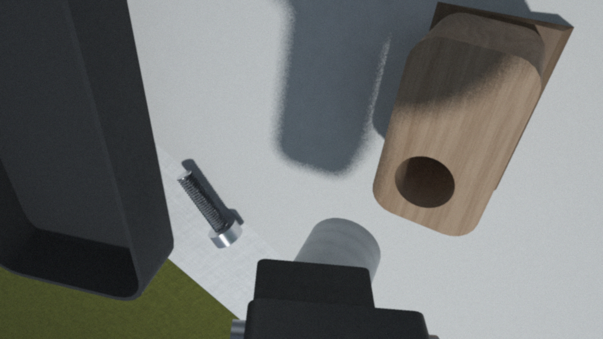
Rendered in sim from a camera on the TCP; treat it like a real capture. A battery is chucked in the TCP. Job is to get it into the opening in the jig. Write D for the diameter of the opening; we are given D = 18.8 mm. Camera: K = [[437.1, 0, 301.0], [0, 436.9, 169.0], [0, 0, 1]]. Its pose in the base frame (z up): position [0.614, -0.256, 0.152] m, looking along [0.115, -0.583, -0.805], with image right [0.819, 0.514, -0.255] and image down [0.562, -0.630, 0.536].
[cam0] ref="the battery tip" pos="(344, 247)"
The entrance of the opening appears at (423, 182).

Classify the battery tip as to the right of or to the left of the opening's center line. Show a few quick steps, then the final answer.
Leading end at (344, 247), opening at (423, 182)
Gap along the axis ≈ 41.6 mm
Pushed straight in, it lands at (394, 168)
Its miss has a component of 32.5 px left
Scale that way ≈ 3.24 px/mm
Offset = 32.5 / 3.24 = 10.0 mm
Answer: left
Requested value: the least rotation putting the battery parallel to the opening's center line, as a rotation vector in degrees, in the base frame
[3, -4, 0]
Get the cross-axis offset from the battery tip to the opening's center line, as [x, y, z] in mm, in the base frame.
[9.3, 3.0, 2.2]
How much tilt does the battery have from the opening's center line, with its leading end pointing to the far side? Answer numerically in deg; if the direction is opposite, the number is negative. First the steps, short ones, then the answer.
Leading end at (344, 247)
10 mm back along its center line: (331, 274)
If it were straight, that would be at (328, 273)
The difference has a component of 0.8 px to the near side
At about 2.89 px/mm, that's 0.8 / 2.89 = 0.3 mm
Its tail end leans asin(0.3 / 10) = 2° that way, so its leading end points to the far side
Answer: 2
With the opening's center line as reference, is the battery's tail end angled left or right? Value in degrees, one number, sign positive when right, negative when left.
5
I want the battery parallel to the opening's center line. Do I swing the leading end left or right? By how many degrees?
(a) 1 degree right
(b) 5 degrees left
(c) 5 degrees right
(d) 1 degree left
c
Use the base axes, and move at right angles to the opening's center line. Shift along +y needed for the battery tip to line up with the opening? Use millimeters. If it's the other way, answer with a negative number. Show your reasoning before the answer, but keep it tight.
Move right ≈ 10.0 mm, along [0.94, 0.26, 0.21]
Move to the far side ≈ -0.4 mm, along [0.27, -0.96, -0.04]
y: 10.0 × 0.26 + -0.4 × -0.96 = 3.0 mm
Answer: 3.0
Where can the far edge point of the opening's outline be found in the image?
(411, 203)
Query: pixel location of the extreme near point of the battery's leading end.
(357, 222)
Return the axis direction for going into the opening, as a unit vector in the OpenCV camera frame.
[0.46, -0.47, 0.75]
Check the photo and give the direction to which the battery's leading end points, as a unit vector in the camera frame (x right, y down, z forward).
[0.38, -0.49, 0.79]
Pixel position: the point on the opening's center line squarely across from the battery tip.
(381, 267)
